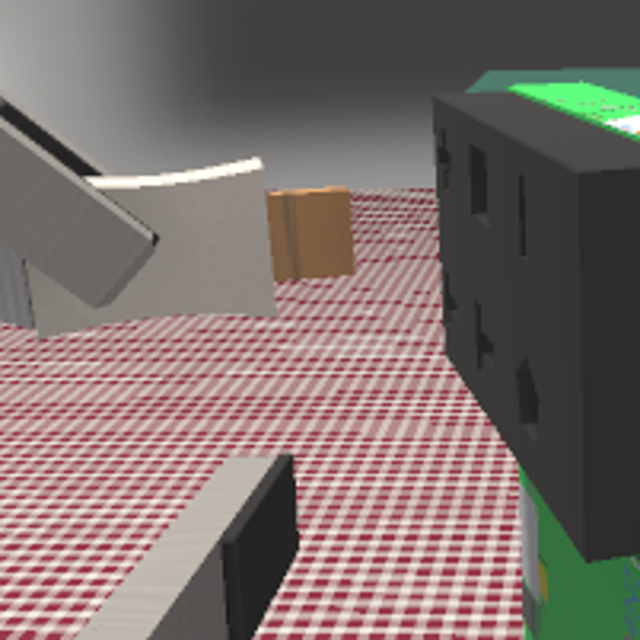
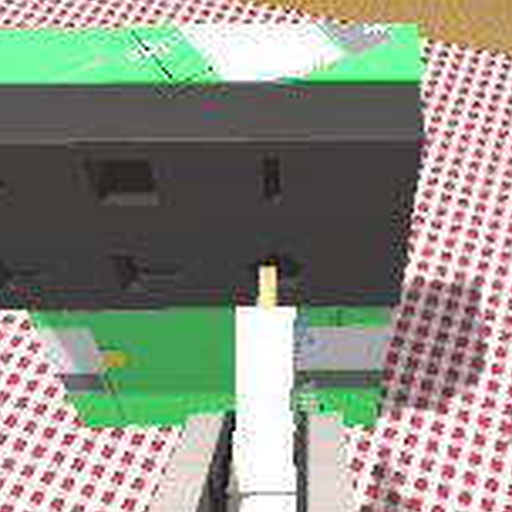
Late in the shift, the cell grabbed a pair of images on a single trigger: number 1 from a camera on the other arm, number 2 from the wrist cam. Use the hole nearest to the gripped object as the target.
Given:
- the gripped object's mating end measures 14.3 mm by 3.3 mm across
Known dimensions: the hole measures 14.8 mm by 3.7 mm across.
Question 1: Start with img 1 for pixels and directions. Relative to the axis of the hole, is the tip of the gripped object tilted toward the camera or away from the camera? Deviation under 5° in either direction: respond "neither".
neither
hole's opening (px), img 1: (522, 217)
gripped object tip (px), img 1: (351, 230)
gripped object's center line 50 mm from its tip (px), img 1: (29, 256)
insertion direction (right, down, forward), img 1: [0.96, -0.11, 0.27]
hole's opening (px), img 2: (270, 182)
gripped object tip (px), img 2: (269, 287)
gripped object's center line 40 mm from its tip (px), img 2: (265, 465)
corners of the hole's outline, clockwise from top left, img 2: (261, 158), (278, 158), (280, 204), (264, 204)
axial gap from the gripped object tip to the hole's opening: 30 mm
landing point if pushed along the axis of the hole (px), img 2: (270, 182)
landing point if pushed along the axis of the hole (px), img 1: (522, 217)
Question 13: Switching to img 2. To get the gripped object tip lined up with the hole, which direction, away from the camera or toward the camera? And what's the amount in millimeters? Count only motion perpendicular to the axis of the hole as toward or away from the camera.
0 mm
